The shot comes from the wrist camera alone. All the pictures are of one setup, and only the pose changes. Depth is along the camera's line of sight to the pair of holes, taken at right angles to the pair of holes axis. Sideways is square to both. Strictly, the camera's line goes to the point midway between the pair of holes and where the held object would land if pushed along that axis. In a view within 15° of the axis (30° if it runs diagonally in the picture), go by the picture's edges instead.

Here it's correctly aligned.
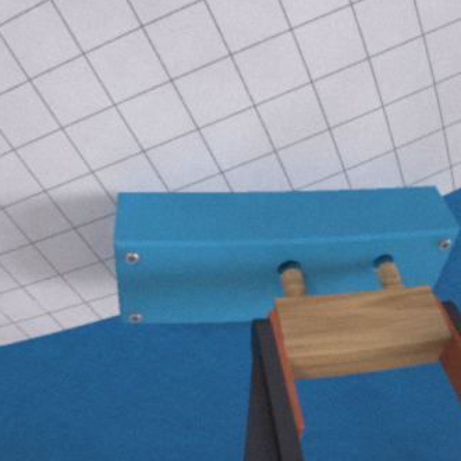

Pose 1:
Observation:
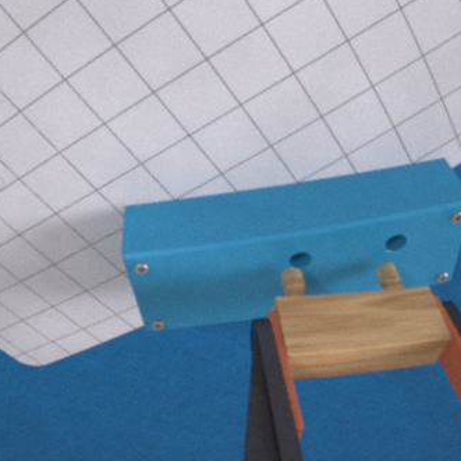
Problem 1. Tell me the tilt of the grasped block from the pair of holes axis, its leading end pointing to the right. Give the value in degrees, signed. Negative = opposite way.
0

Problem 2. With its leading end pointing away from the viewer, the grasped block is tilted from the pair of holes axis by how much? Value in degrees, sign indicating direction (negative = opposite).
0

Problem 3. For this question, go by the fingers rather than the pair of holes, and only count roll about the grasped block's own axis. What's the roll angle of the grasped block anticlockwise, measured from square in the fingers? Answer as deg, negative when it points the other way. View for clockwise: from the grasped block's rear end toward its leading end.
-1
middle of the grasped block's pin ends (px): (339, 271)
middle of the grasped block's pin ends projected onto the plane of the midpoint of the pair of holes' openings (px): (336, 264)
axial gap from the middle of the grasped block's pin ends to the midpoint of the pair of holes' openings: 4 mm

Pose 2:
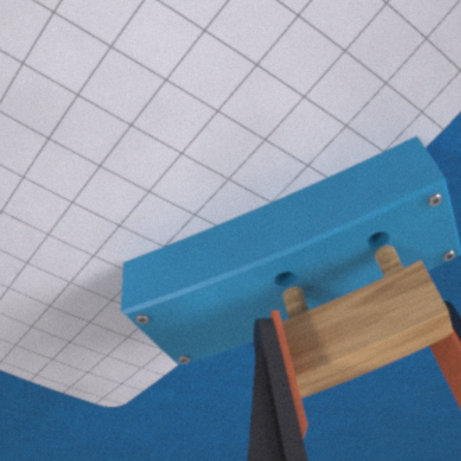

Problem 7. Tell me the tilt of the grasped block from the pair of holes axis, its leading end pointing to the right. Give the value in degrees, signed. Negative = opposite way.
-2

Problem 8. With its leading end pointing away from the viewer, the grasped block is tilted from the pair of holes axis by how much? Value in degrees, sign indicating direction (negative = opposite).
1

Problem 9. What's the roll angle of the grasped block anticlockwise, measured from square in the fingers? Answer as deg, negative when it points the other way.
29
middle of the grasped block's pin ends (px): (338, 272)
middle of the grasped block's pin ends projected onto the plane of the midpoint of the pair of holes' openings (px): (336, 267)
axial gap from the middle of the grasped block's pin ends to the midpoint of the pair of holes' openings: 2 mm
